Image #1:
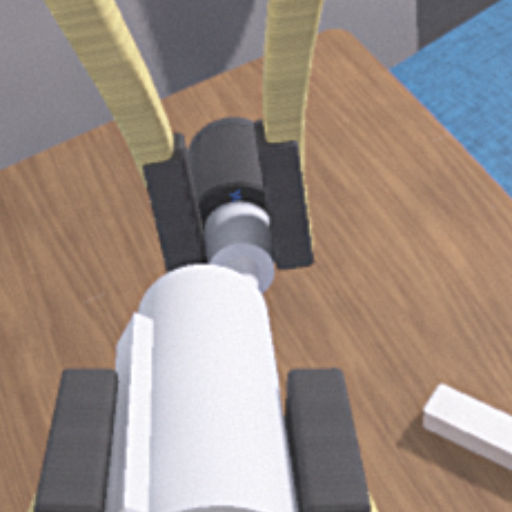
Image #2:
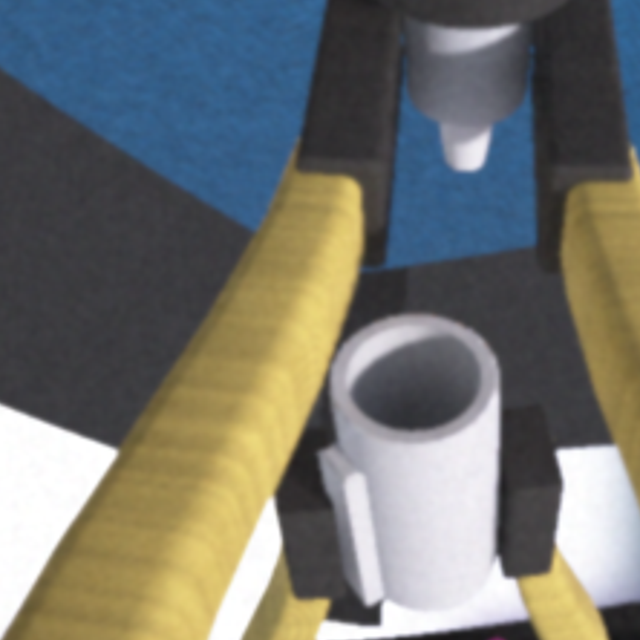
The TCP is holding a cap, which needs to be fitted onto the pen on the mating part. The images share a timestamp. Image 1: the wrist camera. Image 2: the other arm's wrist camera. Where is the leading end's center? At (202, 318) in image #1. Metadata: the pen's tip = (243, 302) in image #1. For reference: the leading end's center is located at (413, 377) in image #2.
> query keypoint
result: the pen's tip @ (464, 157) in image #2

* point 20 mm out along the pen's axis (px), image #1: (248, 376)
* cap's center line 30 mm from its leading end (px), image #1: (210, 467)
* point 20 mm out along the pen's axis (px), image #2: (461, 281)
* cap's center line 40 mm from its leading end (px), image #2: (426, 541)
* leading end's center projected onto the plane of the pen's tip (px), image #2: (411, 246)
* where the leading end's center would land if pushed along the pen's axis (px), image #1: (202, 242)

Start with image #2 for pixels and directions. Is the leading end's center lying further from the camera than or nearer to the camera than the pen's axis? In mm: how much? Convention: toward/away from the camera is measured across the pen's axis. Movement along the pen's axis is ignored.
nearer, 12 mm

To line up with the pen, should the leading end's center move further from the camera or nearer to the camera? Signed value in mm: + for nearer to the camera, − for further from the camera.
-12

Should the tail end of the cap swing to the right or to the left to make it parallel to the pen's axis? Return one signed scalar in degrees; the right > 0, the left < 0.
-2

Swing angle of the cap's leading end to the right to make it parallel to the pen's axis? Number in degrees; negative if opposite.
+2

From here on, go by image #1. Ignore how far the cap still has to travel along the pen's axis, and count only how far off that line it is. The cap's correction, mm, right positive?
6 mm

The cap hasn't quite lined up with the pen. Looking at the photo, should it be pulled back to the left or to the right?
It should be pulled back to the right.

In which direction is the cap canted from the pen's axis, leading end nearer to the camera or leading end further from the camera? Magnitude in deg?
0°
